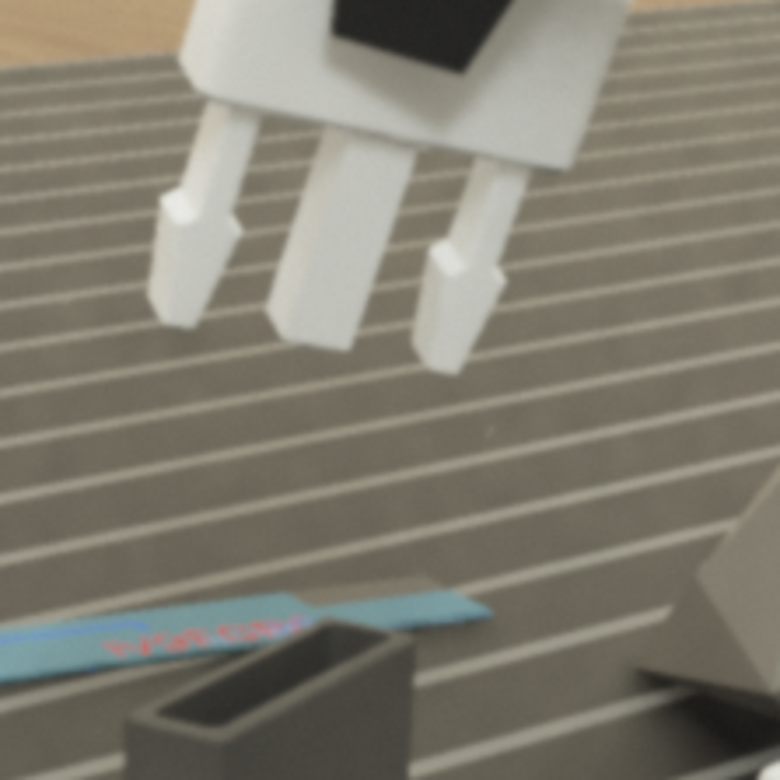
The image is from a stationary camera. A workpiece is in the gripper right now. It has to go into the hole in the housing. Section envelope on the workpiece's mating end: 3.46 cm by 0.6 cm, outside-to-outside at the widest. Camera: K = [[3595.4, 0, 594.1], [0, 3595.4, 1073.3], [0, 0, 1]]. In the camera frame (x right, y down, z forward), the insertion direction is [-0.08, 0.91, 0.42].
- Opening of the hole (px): [277, 673]
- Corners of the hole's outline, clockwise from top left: [147, 714], [332, 621], [396, 635], [216, 730]
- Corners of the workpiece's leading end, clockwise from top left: [147, 293], [441, 345], [460, 374], [162, 322]
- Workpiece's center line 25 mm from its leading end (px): [385, 95]
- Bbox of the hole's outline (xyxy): [147, 621, 396, 730]
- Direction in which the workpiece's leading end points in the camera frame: [-0.34, 0.78, 0.52]
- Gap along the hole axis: 32.1 mm
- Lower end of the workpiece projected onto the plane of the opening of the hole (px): [292, 652]
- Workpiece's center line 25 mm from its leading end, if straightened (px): [317, 69]
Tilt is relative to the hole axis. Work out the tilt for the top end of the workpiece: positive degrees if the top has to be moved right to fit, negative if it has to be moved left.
-15°
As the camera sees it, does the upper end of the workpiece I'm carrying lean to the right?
Yes
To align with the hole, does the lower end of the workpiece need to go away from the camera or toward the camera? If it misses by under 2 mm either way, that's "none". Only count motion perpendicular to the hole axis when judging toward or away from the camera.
Toward
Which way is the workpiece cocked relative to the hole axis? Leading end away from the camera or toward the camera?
Away
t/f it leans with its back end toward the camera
true
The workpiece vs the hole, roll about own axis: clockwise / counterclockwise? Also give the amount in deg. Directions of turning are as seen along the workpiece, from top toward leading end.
Clockwise, 42 degrees
